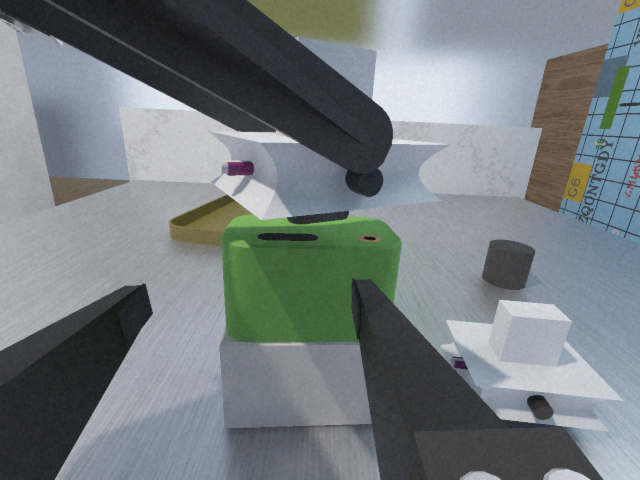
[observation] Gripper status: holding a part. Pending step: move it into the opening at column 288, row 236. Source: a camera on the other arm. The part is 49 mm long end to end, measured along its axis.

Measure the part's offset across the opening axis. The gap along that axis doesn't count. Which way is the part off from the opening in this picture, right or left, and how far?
Right, 10.3 mm
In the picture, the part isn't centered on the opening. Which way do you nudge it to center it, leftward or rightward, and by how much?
Leftward, 10.3 mm
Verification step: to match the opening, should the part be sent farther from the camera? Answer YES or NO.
YES
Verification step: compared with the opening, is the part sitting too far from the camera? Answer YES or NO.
NO
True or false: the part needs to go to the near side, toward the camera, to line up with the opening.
False
